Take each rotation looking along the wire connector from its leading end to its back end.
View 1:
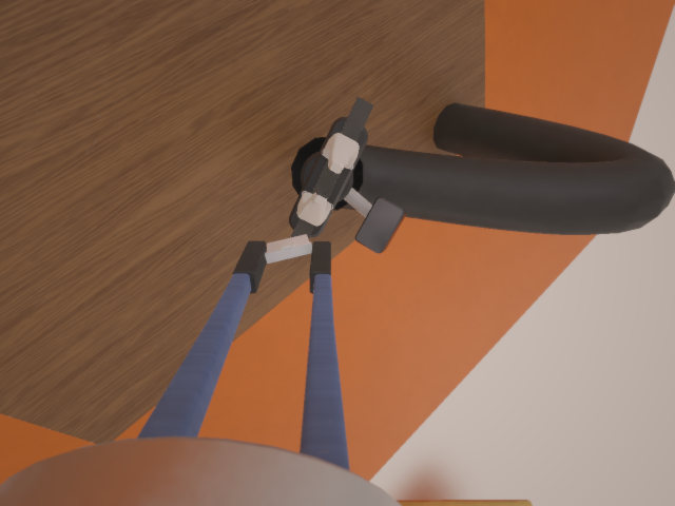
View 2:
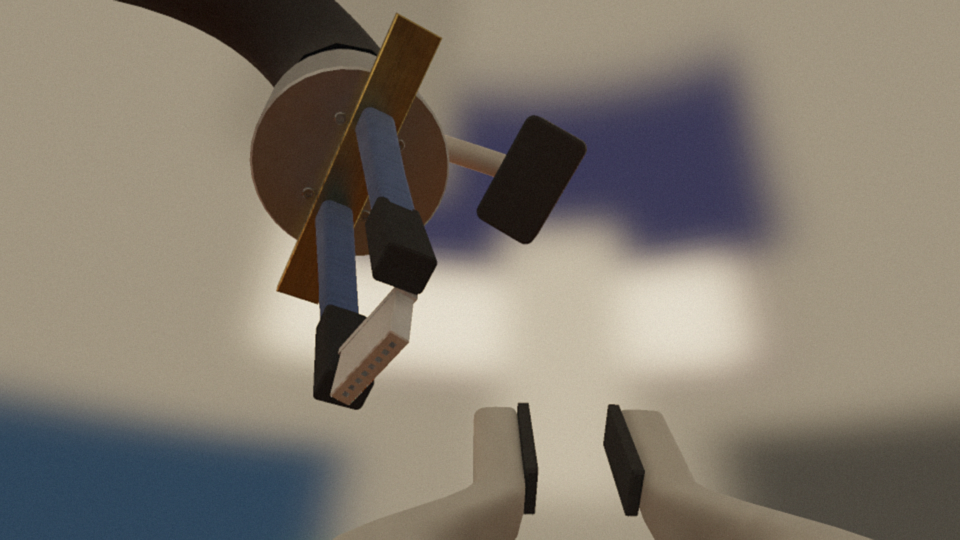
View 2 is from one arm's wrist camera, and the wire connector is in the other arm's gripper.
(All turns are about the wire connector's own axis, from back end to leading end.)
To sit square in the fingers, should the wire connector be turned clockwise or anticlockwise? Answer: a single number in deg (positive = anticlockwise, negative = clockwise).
11
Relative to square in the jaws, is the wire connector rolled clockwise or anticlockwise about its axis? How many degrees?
clockwise, 11°
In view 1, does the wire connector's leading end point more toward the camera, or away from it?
away
